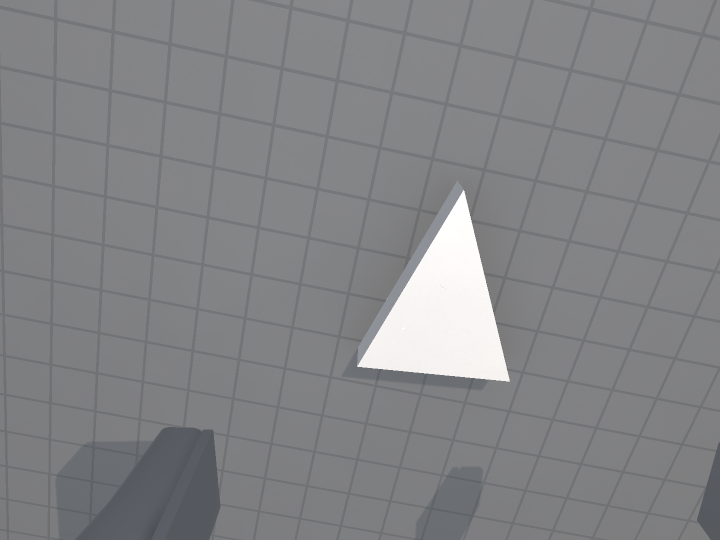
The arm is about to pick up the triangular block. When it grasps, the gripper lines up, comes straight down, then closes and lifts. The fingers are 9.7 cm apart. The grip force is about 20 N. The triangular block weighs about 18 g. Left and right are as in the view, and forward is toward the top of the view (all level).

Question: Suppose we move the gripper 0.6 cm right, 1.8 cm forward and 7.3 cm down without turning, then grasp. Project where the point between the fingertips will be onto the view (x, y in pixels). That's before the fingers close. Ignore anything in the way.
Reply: [449, 265]

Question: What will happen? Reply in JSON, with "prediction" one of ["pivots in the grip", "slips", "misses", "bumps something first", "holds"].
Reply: {"prediction": "holds"}
